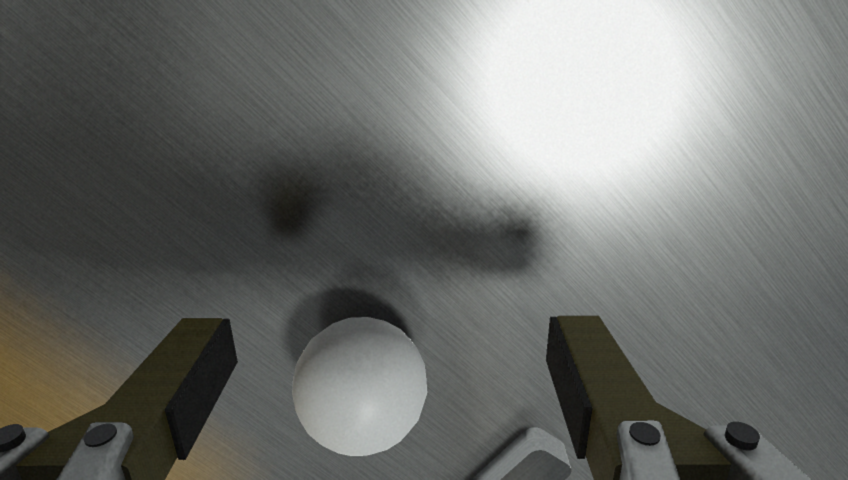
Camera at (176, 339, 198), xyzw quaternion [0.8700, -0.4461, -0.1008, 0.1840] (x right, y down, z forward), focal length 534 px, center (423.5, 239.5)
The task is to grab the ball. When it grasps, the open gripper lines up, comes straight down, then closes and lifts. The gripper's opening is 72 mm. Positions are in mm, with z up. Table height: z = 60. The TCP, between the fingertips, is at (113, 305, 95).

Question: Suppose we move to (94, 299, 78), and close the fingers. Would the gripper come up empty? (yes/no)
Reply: no
